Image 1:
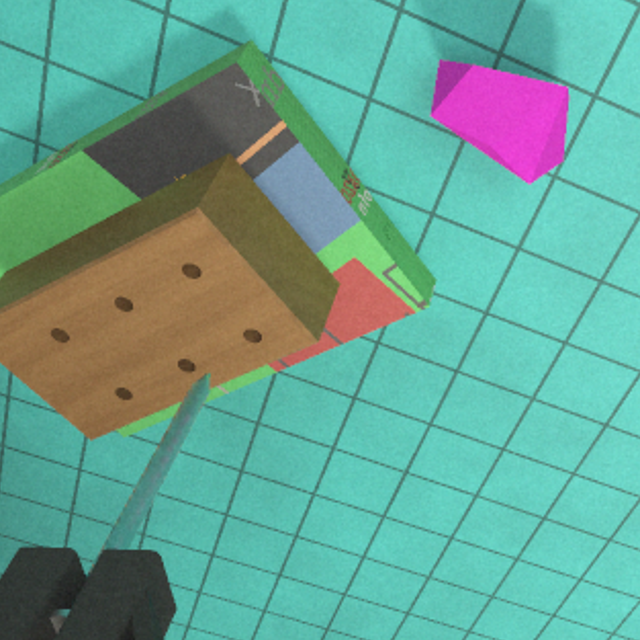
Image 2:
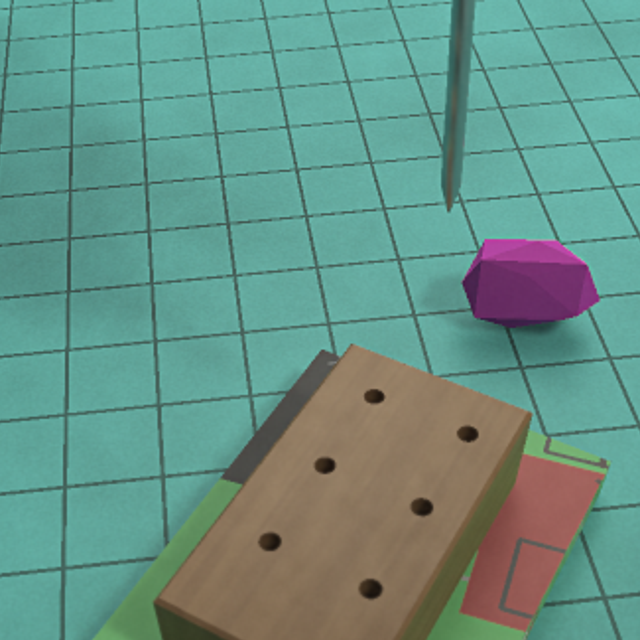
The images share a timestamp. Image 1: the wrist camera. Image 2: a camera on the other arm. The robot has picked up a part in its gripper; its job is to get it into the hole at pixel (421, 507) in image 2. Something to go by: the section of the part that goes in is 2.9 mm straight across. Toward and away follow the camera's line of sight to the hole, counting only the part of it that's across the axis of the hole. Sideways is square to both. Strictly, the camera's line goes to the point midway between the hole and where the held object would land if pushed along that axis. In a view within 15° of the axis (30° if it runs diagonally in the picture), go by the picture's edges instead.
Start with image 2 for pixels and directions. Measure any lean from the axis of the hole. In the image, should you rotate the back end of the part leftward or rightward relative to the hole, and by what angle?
Rightward, 3°
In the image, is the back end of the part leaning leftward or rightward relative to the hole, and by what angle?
Leftward, 3°
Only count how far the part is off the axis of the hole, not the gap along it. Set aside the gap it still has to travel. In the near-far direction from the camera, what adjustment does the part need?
Move it nearer the camera.
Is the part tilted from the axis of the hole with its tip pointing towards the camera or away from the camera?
Towards
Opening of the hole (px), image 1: (186, 365)
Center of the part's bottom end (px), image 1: (208, 373)
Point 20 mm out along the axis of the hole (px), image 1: (149, 440)
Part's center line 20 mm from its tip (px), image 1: (163, 458)
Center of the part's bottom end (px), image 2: (449, 211)
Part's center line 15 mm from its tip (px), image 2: (456, 109)
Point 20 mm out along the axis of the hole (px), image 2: (434, 415)
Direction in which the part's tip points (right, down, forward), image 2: [0.06, 0.67, 0.74]
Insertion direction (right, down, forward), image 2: [0.03, 0.60, 0.80]
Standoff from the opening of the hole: 29 mm
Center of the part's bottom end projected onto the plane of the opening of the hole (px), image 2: (430, 358)
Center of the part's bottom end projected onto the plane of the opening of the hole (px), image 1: (260, 263)
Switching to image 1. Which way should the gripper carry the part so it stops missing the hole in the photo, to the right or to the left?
It should carry it to the left.
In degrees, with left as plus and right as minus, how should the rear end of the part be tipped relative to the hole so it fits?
-2°
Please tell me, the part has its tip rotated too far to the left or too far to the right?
Too far to the right.
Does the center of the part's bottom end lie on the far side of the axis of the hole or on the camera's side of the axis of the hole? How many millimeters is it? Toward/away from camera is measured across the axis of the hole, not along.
31 mm to the camera's side
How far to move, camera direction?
31 mm away from the camera.
